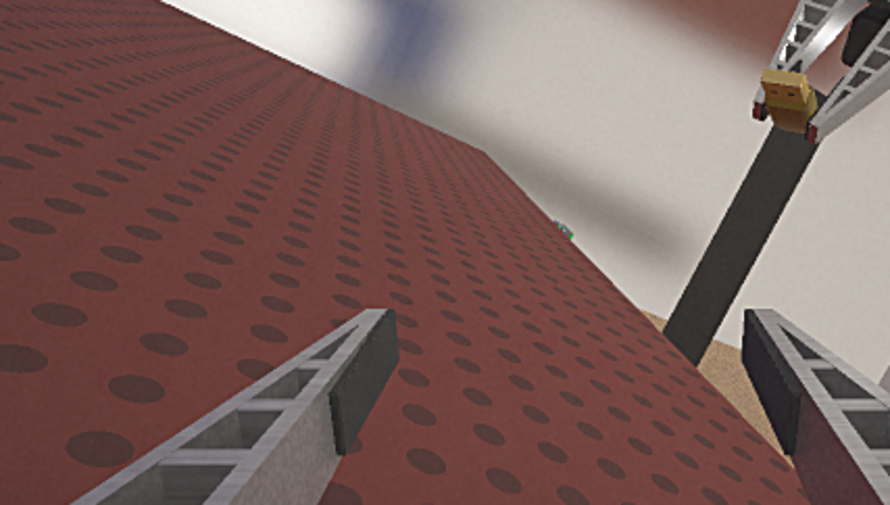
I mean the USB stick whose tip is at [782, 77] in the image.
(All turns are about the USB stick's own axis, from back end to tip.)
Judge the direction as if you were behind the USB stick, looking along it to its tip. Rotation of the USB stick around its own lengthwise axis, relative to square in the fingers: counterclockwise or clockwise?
Clockwise
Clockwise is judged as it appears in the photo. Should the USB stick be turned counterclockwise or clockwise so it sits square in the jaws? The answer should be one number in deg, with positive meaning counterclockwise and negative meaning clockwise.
-13
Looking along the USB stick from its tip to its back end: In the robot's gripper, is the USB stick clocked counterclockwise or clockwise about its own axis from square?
Counterclockwise
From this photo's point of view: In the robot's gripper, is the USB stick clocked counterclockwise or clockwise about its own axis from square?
Counterclockwise
